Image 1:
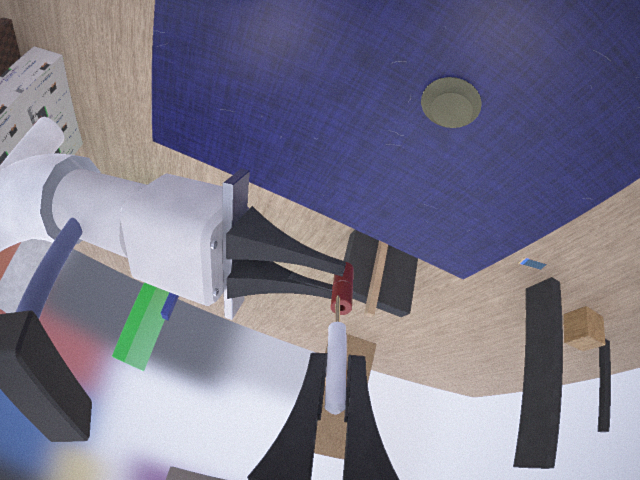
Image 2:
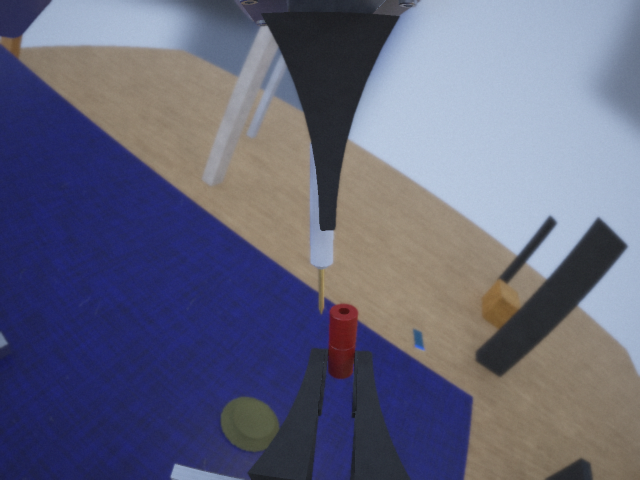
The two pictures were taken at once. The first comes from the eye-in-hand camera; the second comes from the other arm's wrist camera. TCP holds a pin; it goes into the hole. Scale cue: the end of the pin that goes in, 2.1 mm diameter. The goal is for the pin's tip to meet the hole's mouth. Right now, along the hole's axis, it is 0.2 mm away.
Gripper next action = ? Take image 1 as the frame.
Swing the pin's back end 3° left, pivoting on its tip. Move the pin 2.2 mm right and 9.0 mm to the far side. Then slide it straight in.
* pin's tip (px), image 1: (338, 295)
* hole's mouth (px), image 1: (341, 308)
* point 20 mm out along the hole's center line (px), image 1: (339, 336)
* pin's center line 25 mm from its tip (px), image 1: (337, 332)
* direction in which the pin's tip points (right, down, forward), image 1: [0.06, -0.54, 0.84]
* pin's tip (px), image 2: (321, 314)
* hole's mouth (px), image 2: (344, 311)
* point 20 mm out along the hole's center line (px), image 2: (346, 266)
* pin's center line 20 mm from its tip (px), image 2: (321, 267)
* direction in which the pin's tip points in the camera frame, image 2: [0.00, 0.93, 0.38]
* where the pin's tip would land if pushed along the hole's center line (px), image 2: (321, 314)
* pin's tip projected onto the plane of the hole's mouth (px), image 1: (338, 294)
